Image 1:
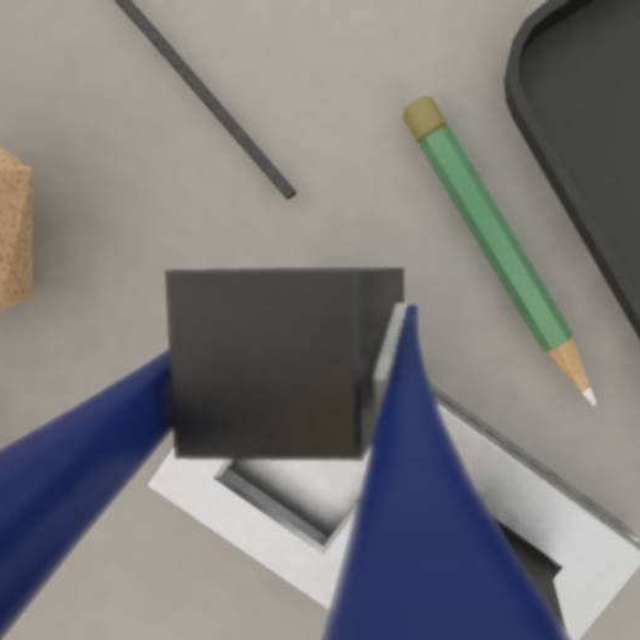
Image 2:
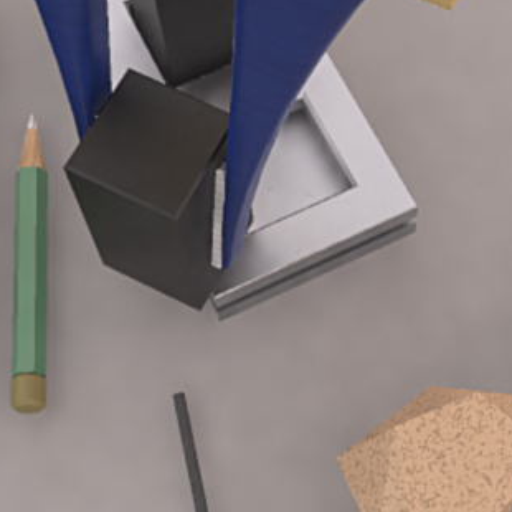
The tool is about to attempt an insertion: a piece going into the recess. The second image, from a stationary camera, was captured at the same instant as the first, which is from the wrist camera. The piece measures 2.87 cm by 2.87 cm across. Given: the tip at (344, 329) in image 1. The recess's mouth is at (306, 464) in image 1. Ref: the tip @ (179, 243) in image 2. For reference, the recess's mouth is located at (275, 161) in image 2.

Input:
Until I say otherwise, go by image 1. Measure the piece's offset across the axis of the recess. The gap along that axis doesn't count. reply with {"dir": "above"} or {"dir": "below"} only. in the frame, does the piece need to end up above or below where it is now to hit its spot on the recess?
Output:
{"dir": "below"}

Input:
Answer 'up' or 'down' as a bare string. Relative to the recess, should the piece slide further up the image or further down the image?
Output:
down

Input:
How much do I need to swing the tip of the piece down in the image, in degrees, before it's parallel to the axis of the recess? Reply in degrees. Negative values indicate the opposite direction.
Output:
-0.9

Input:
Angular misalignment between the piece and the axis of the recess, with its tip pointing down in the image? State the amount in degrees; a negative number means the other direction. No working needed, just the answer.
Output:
0.9
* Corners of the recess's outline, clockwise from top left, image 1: (290, 377), (394, 452), (322, 549), (219, 477)
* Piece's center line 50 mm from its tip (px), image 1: (275, 361)
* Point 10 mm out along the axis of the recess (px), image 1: (295, 479)
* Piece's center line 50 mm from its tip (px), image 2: (154, 152)
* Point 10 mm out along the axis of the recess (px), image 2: (273, 143)
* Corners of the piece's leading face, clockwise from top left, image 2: (159, 180), (250, 222), (199, 309), (107, 264)
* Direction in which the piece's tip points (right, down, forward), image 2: [0.00, 0.36, 0.93]
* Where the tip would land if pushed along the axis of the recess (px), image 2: (180, 246)
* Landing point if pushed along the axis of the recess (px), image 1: (345, 328)
